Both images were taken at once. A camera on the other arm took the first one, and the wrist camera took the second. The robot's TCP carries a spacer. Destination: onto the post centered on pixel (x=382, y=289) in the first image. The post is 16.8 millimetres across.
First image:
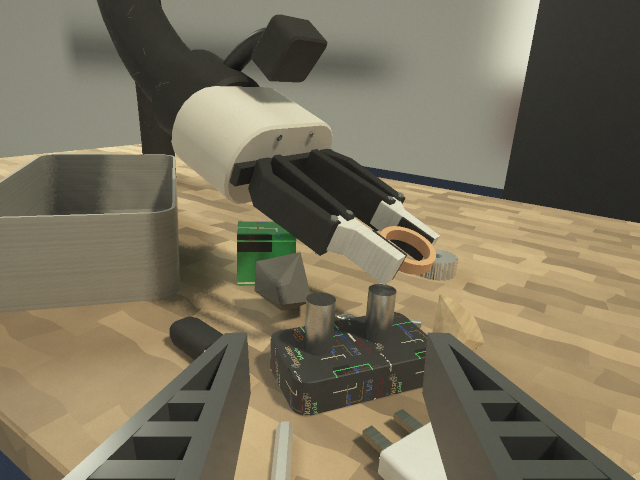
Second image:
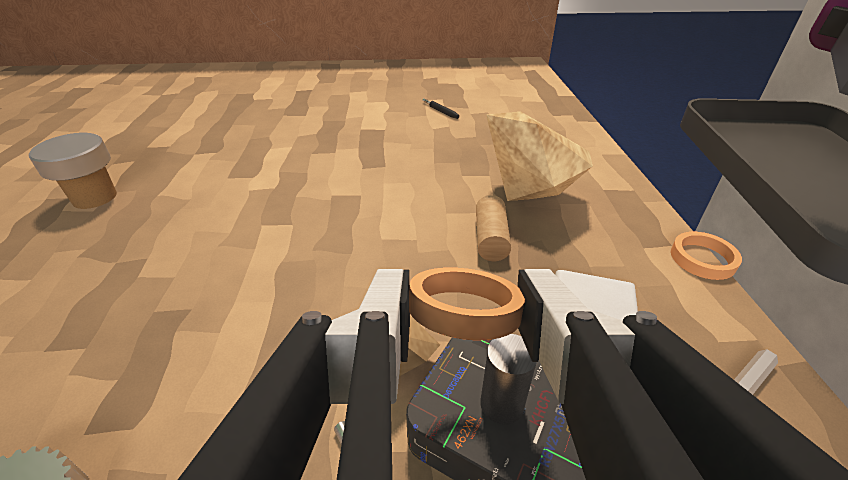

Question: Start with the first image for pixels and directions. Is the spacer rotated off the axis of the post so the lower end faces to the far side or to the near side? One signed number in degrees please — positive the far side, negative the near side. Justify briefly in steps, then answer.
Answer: Lower end at [403, 254]
10 mm back along its center line: [409, 242]
If it were straight, that would be at [405, 239]
The difference has a component of 1.3 px to the near side
At about 0.54 px/mm, that's 1.3 / 0.54 = 2.4 mm
Its tail end leans asin(2.4 / 10) = 14° that way, so its lower end points to the far side
Answer: 14
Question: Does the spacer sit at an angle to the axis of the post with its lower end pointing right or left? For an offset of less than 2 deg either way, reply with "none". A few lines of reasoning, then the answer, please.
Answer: Lower end at [403, 254]
10 mm back along its center line: [409, 242]
If it were straight, that would be at [405, 239]
The difference has a component of 4.8 px right
At about 1.69 px/mm, that's 4.8 / 1.69 = 2.8 mm
Its tail end leans asin(2.8 / 10) = 16° that way, so its lower end points left
Answer: Left
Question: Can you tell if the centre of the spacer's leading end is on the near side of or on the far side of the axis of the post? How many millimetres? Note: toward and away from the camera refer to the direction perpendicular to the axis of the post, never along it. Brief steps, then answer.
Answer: The first image: lower end at [403, 254], post at [382, 289]
The second image: lower end at [463, 311], post at [512, 353]
Let g be the gap along the axis, d the offset away from the first image's camera, and s the offset to the right in the first image
s ≈ 9.8 mm
In the first image it looks 22.9 mm out along the axis: 0.91 g + 0.42 d - 0.01 s = 22.9
In the second image it looks 9.0 mm out along the axis: 0.62 g - 0.54 d + 0.57 s = 9.0
Solving: g = 18.4 mm, d = 14.8 mm
Answer: 14.8 mm to the far side
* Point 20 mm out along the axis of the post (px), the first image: [385, 258]
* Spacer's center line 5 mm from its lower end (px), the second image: [465, 297]
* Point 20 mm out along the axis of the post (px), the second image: [520, 313]
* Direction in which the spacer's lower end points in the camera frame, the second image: [-0.09, 0.95, 0.30]
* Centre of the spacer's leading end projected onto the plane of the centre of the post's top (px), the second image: [460, 347]
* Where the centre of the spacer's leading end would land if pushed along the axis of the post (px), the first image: [399, 282]
